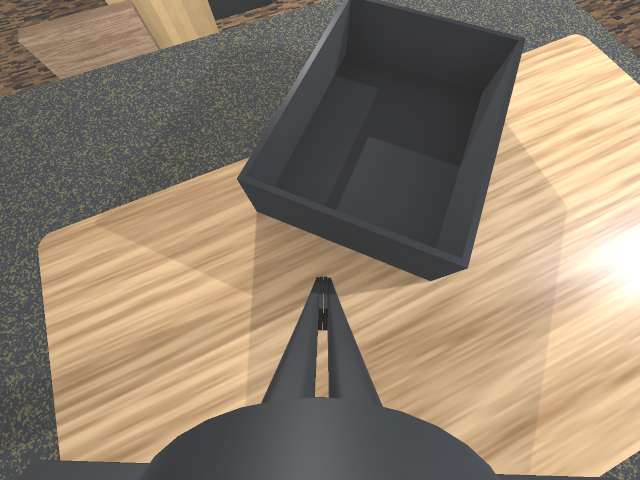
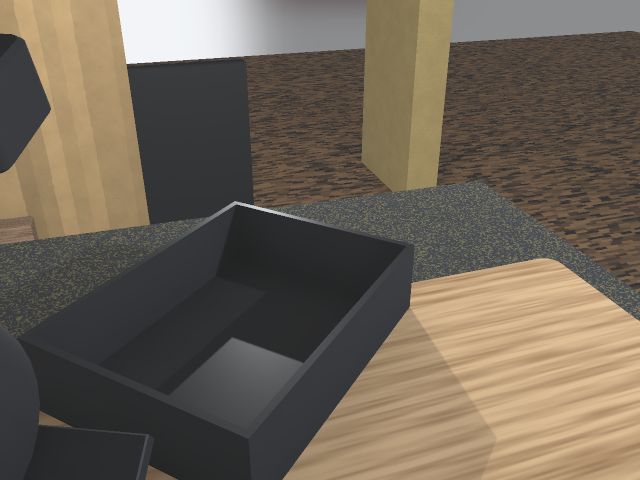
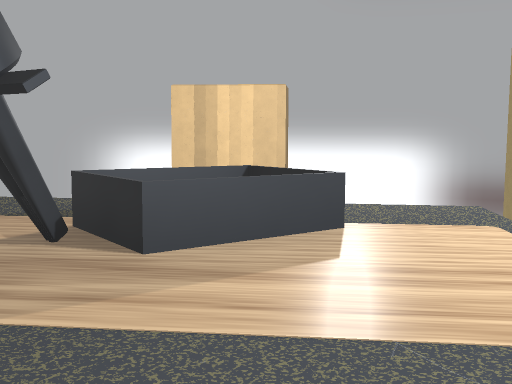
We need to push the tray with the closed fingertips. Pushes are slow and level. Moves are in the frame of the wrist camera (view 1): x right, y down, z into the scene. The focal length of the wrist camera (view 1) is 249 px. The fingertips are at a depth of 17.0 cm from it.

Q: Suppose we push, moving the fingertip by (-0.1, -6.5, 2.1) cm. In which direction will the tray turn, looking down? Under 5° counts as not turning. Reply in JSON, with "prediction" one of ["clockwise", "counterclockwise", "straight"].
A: {"prediction": "clockwise"}
